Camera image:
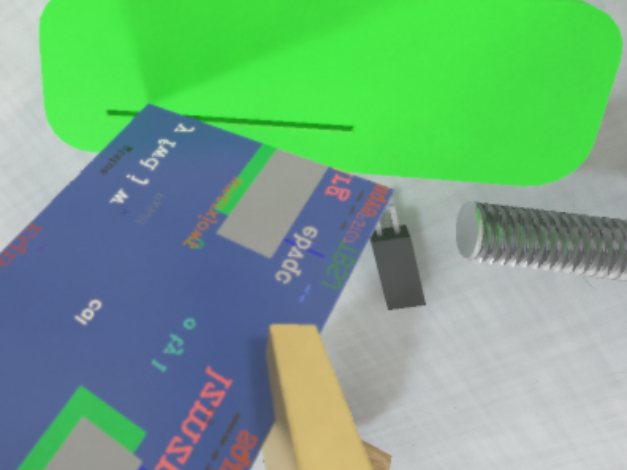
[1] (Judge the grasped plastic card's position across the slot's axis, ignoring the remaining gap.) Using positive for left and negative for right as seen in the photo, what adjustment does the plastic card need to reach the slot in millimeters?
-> +7 mm
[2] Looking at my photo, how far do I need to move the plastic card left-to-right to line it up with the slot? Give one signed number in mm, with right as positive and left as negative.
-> -7 mm
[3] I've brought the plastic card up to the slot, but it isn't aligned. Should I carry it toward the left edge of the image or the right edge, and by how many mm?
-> The left edge, 7 mm
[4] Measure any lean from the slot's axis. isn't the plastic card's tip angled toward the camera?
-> yes
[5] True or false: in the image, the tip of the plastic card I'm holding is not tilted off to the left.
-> True
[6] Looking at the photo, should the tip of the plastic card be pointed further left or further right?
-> It should be pointed further left.
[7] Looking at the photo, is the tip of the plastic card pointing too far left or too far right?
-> It's pointing too far right.
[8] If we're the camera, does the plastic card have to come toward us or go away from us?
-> away from us
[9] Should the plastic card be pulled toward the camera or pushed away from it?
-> pushed
